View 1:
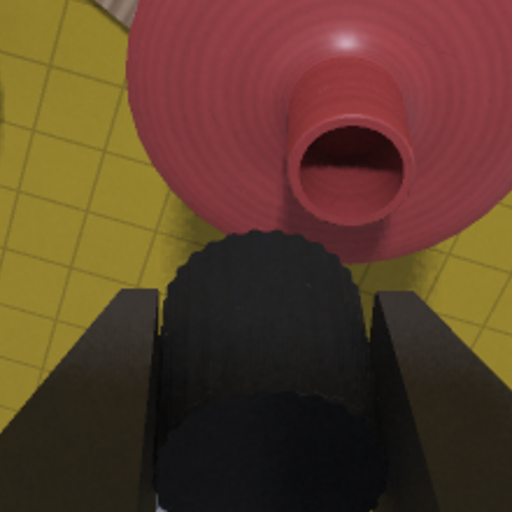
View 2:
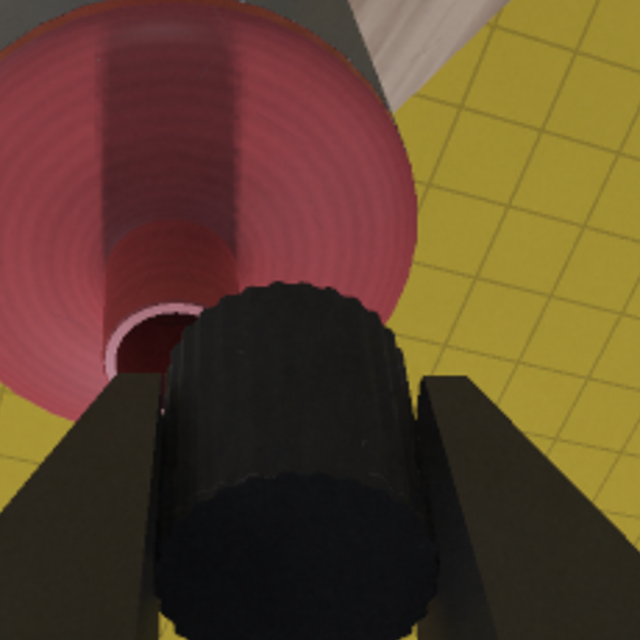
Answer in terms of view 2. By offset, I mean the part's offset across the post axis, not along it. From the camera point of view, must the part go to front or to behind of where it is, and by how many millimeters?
To behind, 7.3 mm

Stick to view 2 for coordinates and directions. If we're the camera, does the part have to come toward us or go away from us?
away from us

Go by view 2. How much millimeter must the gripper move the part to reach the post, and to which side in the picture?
9.7 mm to the left

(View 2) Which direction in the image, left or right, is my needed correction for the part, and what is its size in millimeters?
Left, 9.7 mm

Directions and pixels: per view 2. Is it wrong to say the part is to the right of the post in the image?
No

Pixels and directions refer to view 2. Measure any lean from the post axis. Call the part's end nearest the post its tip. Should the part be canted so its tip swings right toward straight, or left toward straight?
Left

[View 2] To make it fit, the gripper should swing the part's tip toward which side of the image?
Left

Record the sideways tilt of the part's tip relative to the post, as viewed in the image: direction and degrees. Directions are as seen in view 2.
Right, 3.4°
